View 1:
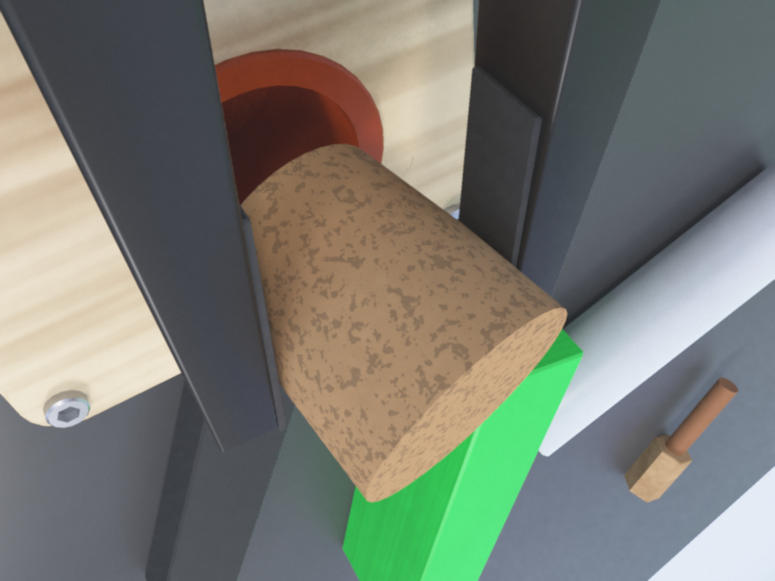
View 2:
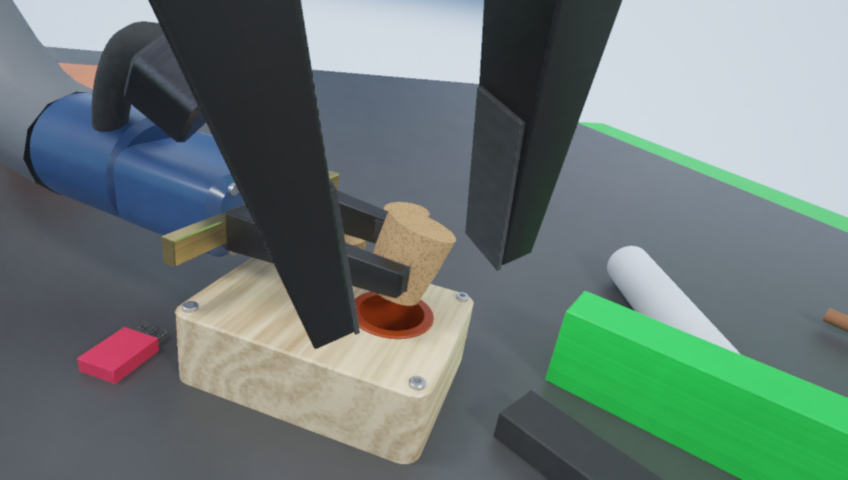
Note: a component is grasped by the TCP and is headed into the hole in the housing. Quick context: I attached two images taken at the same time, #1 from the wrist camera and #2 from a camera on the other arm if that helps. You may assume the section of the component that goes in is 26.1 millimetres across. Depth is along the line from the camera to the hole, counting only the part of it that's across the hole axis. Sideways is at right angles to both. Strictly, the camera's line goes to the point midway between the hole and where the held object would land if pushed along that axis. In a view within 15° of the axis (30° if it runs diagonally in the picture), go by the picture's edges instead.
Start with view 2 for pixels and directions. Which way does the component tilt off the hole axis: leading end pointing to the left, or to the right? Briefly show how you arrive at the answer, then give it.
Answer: Leading end at (392, 288)
20 mm back along its center line: (413, 244)
If it were straight, that would be at (398, 242)
The difference has a component of 14.6 px to the right
At about 2.65 px/mm, that's 14.6 / 2.65 = 5.5 mm
Its tail end leans asin(5.5 / 20) = 16° that way, so its leading end points to the left
So: left
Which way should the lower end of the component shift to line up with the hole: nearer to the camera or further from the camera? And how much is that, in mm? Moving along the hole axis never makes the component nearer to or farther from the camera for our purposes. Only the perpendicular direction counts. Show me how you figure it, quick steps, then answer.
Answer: View 2: leading end at (392, 288), hole at (392, 311)
View 1: leading end at (296, 225), hole at (265, 182)
Let g be the gap along the axis, d the offset away from view 2's camera, and s the offset to the right in view 2
s ≈ -1.1 mm
In view 2 it looks 8.7 mm out along the axis: 0.84 g + 0.54 d = 8.7
In view 1 it looks 0.1 mm across the axis (right is positive): 1.0 d + 0.05 s = 0.1
Solving: g = 10.3 mm, d = 0.2 mm
So: nearer, 0.2 mm
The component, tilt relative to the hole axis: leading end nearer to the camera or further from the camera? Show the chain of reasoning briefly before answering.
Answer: If it were straight, the component would be seen about 60° from end-on
It's seen about 68° from end-on
Its tail end leans 68 - 60 = 8° further from the camera, so its leading end points nearer to the camera
So: nearer
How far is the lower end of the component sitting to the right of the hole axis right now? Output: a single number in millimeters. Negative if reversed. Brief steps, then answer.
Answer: Leading end at (392, 288), hole at (392, 311)
Gap along the axis ≈ 10.3 mm
Pushed straight in, it lands at (389, 310)
Its miss has a component of 2.8 px to the left
Scale that way ≈ 2.51 px/mm
Offset = 2.8 / 2.51 = 1.1 mm
So: -1.1
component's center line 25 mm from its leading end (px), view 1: (444, 381)
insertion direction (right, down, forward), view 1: [-0.49, -0.64, 0.60]
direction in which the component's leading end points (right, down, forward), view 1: [-0.65, -0.67, 0.35]
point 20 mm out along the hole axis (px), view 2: (398, 267)
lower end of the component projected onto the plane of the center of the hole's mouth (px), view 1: (262, 176)
